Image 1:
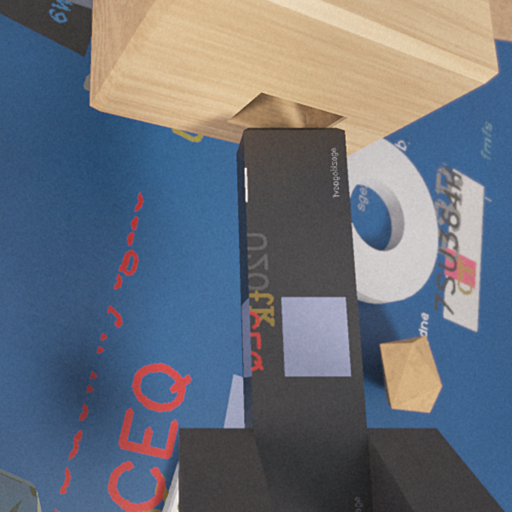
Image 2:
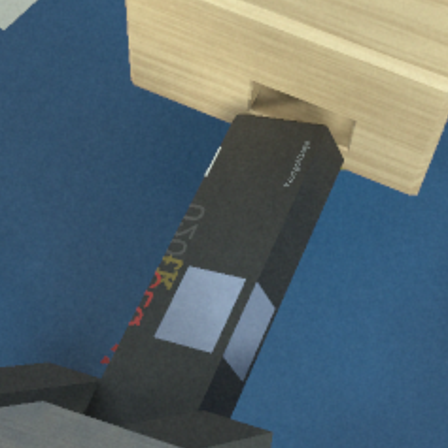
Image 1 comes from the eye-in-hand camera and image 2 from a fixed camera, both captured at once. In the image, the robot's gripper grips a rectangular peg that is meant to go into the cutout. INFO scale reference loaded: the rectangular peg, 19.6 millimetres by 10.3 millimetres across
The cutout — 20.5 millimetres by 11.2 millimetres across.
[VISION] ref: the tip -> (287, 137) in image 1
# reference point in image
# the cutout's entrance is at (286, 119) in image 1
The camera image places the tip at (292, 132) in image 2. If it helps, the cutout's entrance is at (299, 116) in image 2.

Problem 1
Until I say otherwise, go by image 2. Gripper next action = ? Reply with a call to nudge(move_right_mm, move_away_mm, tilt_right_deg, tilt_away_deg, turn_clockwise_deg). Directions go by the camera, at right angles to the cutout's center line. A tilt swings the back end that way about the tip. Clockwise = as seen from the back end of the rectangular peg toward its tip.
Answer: nudge(0.0, 0.0, 0, 0, 25)

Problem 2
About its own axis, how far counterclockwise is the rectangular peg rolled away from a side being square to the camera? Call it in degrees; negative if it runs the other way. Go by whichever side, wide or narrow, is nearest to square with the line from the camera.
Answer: +33.1

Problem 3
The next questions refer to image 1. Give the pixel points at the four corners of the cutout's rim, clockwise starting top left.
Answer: (229, 121), (261, 94), (344, 118), (307, 141)

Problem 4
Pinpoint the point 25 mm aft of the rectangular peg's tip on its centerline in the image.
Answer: (293, 256)

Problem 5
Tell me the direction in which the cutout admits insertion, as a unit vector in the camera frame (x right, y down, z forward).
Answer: [0.00, -0.98, 0.19]

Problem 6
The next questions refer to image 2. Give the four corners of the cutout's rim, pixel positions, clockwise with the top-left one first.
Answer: (252, 81), (353, 121), (346, 149), (249, 111)

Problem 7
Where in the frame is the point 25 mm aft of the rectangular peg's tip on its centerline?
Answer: (239, 242)

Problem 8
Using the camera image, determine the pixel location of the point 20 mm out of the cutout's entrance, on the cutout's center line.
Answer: (258, 201)

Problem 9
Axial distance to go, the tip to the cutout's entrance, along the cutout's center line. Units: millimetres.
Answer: 3.9 mm

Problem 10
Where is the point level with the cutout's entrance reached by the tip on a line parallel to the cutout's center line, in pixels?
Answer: (299, 116)

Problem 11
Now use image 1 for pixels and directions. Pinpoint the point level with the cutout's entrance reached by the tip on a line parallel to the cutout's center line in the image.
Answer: (286, 119)
